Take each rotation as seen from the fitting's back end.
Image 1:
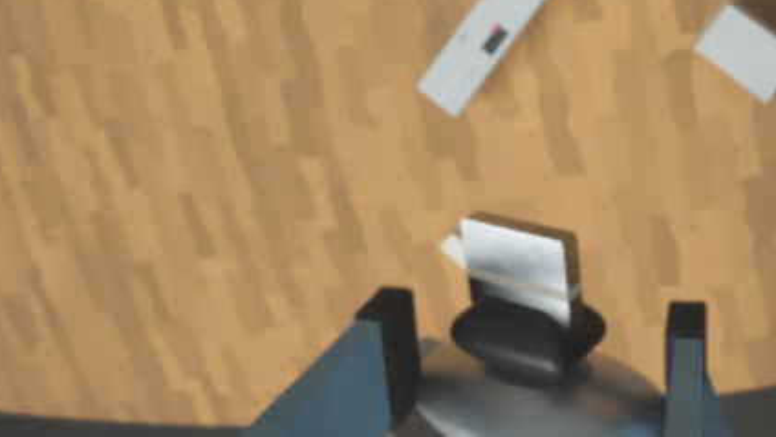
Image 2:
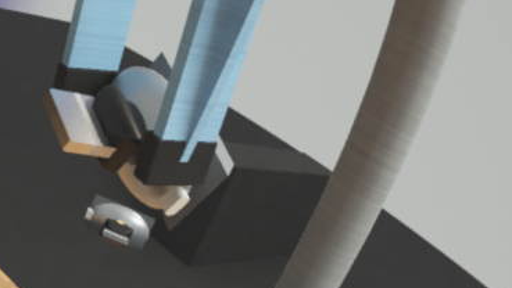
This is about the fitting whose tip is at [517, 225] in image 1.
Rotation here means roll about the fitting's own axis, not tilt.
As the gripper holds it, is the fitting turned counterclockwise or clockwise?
counterclockwise
